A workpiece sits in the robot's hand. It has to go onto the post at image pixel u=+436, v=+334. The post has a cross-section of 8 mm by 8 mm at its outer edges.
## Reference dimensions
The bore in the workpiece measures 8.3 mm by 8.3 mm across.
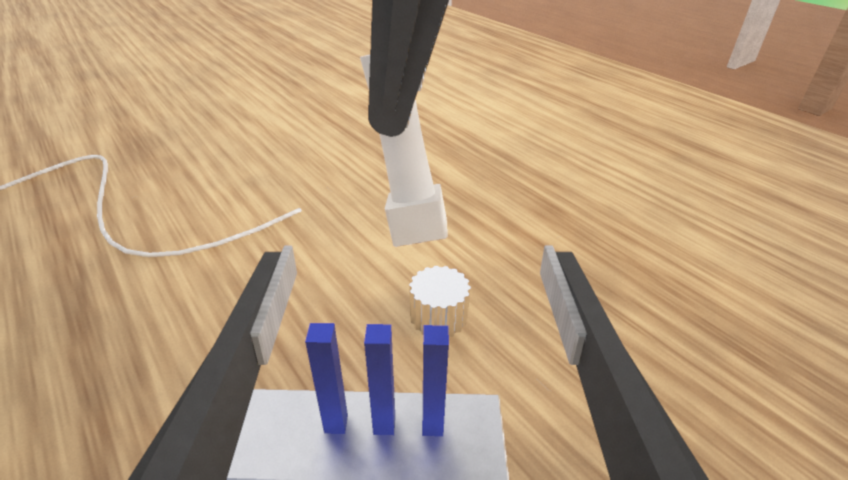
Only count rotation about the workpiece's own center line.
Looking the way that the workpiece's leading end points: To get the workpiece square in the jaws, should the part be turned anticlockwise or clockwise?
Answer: clockwise
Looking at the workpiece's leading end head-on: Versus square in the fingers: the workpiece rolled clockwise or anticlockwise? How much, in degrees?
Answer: clockwise, 17°
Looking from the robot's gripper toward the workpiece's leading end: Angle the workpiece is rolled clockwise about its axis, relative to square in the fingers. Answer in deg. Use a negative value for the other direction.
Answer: -17
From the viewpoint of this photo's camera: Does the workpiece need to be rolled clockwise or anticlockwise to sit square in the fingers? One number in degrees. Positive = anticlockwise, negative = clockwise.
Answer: -17
